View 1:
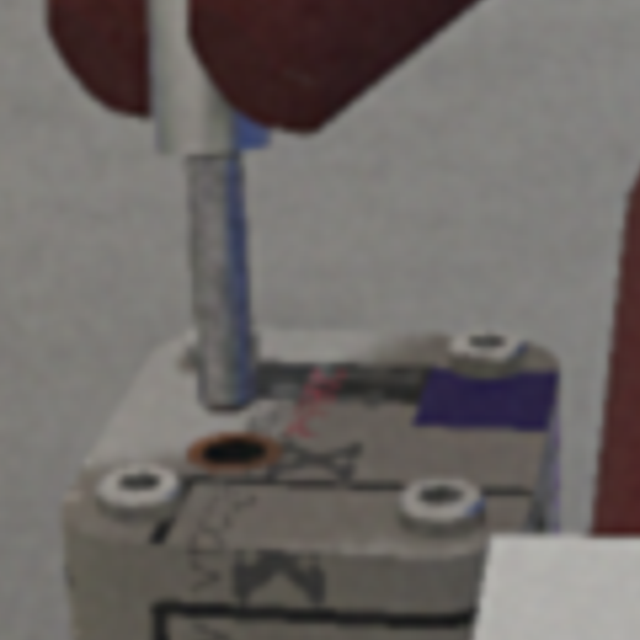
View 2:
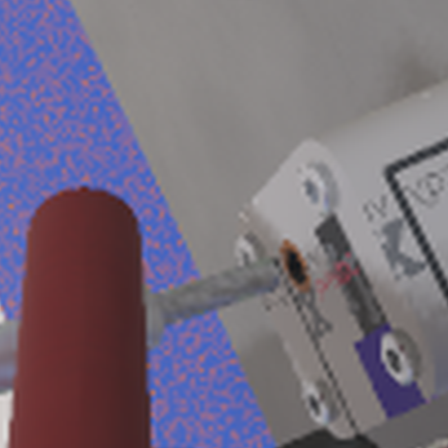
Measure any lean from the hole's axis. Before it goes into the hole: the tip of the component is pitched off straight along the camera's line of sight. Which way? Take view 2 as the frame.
Away from the lens
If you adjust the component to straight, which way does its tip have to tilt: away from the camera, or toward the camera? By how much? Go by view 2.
Toward the camera, 11 degrees
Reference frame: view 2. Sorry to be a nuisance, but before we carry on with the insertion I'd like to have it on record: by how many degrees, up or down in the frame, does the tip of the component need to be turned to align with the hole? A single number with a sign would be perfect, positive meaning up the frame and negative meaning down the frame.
+4°
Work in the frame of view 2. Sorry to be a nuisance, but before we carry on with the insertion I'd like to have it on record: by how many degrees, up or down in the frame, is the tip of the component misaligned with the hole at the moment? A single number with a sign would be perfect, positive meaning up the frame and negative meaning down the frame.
-4°
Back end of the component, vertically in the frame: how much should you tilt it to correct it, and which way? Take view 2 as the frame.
4°, down
